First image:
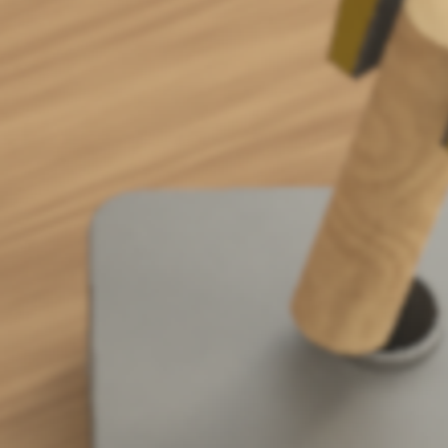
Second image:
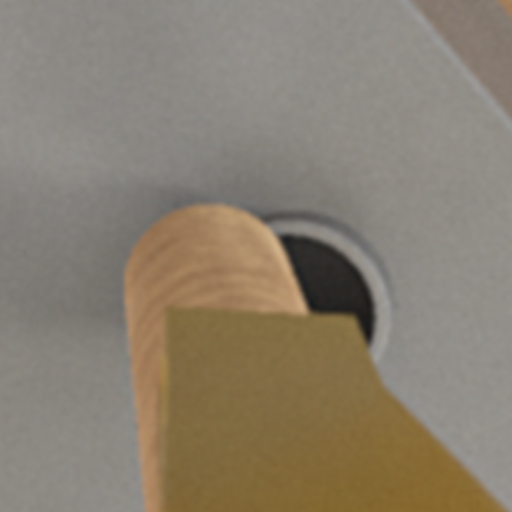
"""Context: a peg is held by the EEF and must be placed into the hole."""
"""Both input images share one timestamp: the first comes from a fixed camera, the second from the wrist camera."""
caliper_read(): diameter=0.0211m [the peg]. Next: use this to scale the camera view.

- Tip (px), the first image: (339, 316)
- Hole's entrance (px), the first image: (386, 309)
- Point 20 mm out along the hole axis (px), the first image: (395, 254)
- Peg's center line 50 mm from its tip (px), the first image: (413, 132)
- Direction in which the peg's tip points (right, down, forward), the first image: [-0.22, 0.68, 0.70]
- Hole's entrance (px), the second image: (292, 314)
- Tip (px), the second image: (206, 283)
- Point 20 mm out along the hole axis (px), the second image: (258, 368)
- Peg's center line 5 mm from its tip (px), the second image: (209, 297)
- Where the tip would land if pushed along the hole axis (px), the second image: (214, 273)
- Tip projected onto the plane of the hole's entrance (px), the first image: (337, 328)
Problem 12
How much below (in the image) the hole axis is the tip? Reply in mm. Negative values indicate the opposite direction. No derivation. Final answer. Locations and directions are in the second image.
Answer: -4.4
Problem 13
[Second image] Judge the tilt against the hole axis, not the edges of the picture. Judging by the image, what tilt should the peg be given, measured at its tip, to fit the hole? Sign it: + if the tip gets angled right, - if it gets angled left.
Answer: 19°
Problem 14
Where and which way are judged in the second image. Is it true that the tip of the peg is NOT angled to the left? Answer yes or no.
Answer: no
